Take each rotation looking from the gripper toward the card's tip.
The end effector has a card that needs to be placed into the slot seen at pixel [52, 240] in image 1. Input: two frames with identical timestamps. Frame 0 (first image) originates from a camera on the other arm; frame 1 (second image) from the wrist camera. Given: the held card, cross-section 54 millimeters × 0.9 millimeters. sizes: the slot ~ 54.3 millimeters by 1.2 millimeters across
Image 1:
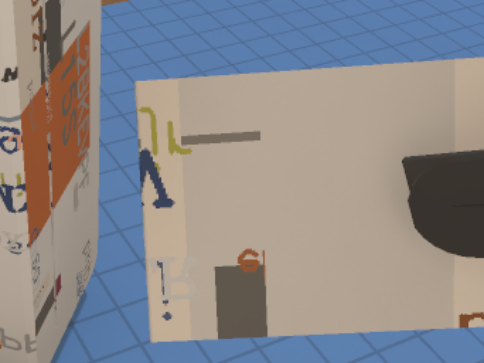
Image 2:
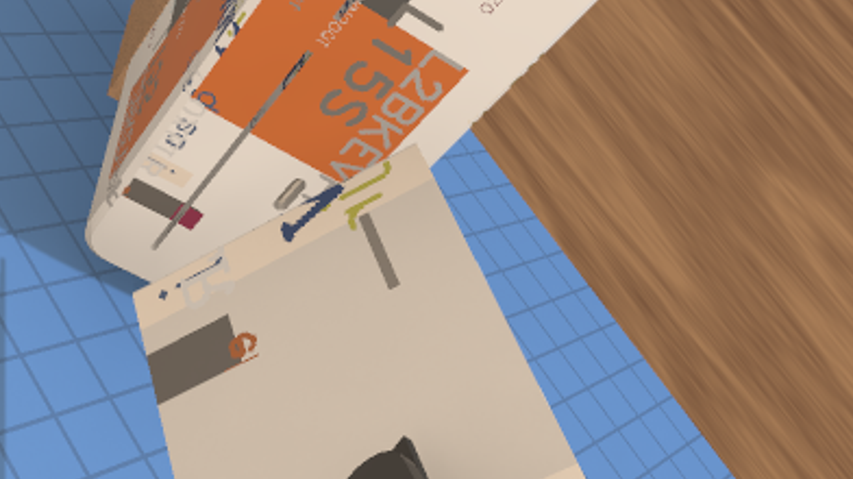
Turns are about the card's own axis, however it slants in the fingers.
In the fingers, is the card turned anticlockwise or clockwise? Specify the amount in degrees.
clockwise, 28.5 degrees
